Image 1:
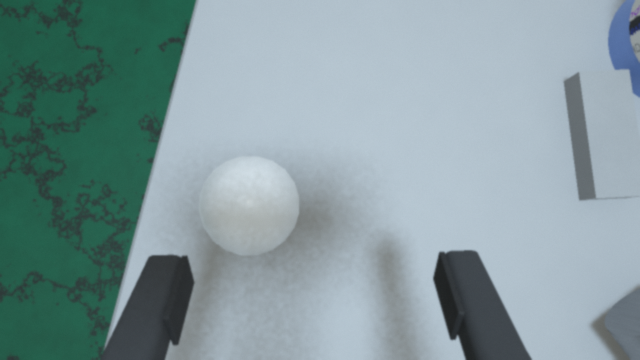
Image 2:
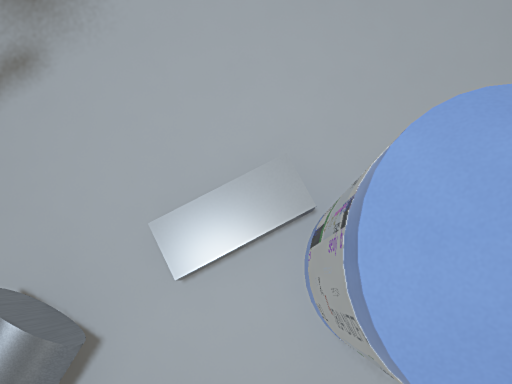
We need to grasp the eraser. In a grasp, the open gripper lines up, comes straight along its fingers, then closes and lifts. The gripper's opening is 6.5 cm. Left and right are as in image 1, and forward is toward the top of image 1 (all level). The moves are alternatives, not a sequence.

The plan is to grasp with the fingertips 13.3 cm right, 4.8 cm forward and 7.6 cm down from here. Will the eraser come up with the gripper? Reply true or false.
true

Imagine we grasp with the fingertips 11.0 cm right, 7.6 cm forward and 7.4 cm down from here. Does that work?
No

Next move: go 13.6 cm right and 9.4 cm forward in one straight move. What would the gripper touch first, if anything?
The bottle

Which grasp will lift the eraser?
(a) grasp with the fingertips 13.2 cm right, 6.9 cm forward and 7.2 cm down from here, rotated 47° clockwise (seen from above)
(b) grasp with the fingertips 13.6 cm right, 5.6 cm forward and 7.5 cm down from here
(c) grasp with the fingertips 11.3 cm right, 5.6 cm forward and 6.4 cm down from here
(b)

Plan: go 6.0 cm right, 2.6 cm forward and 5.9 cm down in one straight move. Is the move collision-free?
Yes

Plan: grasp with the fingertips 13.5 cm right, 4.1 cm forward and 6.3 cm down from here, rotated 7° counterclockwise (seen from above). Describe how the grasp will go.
The fingers miss it, and close on air.

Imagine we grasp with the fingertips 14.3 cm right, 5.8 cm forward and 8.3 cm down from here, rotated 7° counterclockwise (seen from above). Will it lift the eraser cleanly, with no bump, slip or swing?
No.
